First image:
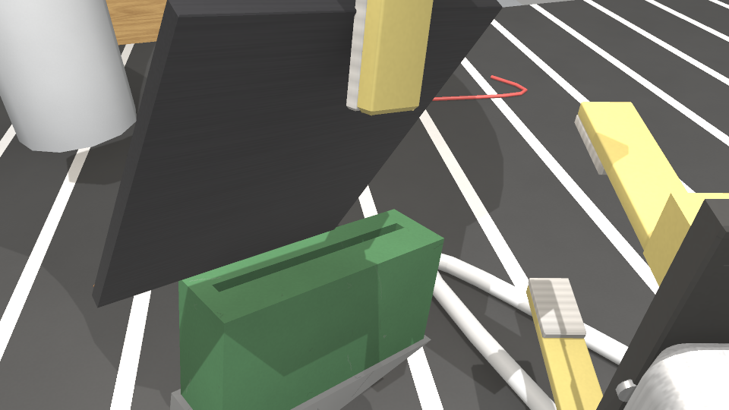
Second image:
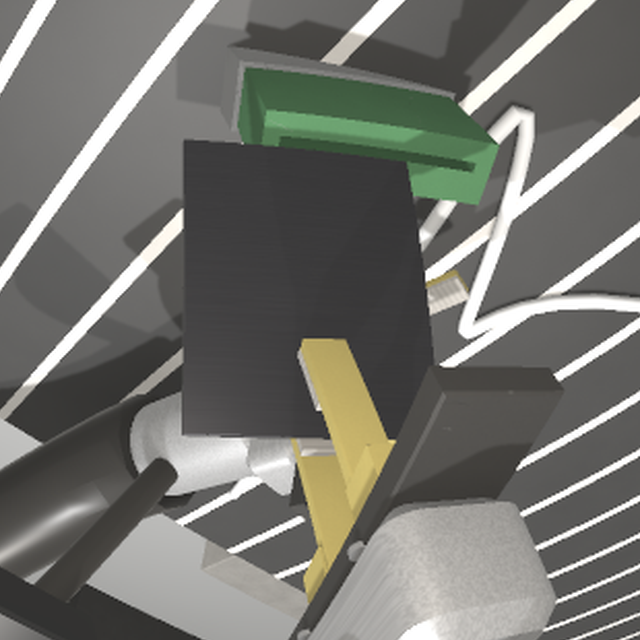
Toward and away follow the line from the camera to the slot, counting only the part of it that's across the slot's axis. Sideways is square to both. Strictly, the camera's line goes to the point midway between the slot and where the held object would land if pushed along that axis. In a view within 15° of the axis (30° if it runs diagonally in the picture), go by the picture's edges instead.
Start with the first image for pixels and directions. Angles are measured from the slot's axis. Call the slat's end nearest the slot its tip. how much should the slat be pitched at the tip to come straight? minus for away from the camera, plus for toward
+26°
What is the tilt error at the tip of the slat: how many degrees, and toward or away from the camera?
26° away from the camera
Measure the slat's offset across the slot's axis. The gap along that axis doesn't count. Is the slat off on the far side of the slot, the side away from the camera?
No
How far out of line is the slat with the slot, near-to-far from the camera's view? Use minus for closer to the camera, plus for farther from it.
-17.2 mm
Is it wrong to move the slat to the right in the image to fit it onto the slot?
No
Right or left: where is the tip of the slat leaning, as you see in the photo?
left
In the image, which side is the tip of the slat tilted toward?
Left
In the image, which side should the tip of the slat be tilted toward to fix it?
Right
